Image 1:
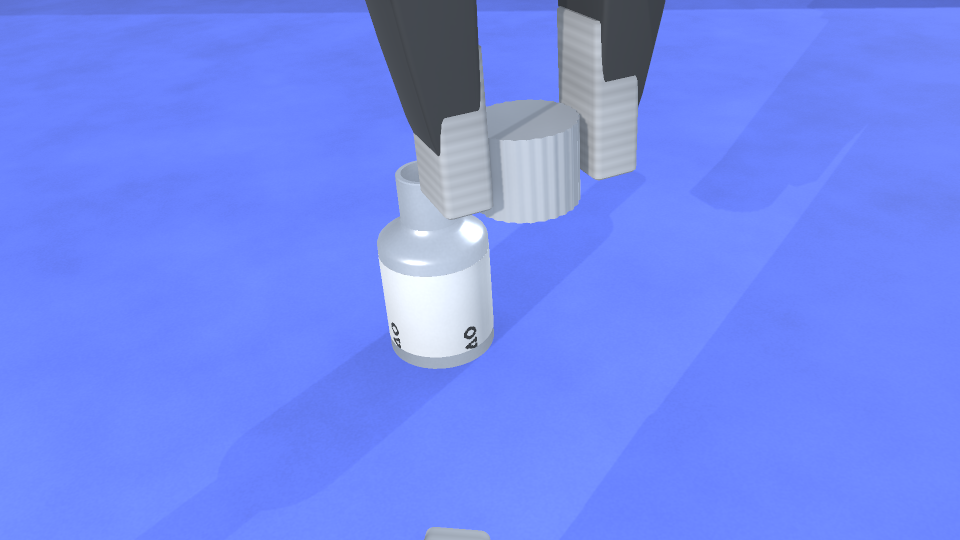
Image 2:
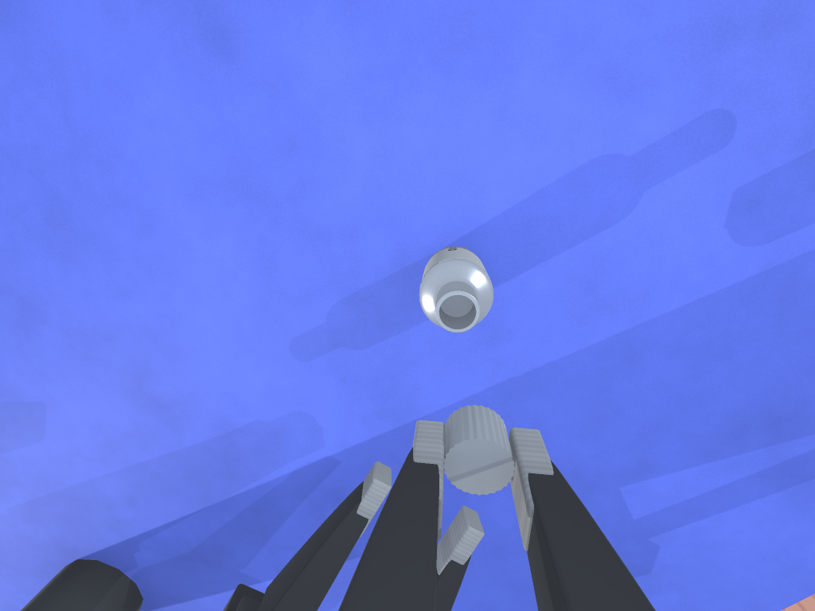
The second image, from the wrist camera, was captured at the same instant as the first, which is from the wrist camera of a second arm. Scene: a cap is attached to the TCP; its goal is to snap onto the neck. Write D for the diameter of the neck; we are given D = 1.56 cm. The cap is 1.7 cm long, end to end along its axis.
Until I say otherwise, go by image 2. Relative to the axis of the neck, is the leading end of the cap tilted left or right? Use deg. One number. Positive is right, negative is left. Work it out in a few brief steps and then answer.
Leading end at (474,431)
10 mm back along its center line: (476,450)
If it were straight, that would be at (477,451)
The difference has a component of 0.4 px left
At about 3.04 px/mm, that's 0.4 / 3.04 = 0.1 mm
Its back end leans asin(0.1 / 10) = 1° that way, so its leading end points right
=> 1
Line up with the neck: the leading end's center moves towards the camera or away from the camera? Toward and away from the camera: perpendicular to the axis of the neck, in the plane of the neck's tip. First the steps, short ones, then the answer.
Image 2: leading end at (474,431), neck at (457,312)
Image 1: leading end at (526,198), neck at (425,171)
Let g be the gap along the axis, d the offset away from image 2's camera, and s the offset to the right in image 2
s ≈ 1.4 mm
In image 2 it looks 43.3 mm out along the axis: 0.34 g + 0.94 d - 0.02 s = 43.3
In image 1 it looks -7.6 mm out along the axis: 0.91 g - 0.37 d + 0.18 s = -7.6
Solving: g = 8.8 mm, d = 42.9 mm
=> towards
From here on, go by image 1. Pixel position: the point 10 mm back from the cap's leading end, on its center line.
(524,153)
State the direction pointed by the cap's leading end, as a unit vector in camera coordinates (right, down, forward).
[0.08, 0.85, 0.52]
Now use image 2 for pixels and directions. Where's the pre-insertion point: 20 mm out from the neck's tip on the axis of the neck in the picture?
(459,335)
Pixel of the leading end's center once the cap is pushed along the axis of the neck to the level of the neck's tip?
(473,415)
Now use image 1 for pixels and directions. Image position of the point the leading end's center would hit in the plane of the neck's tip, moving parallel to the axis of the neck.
(527,235)
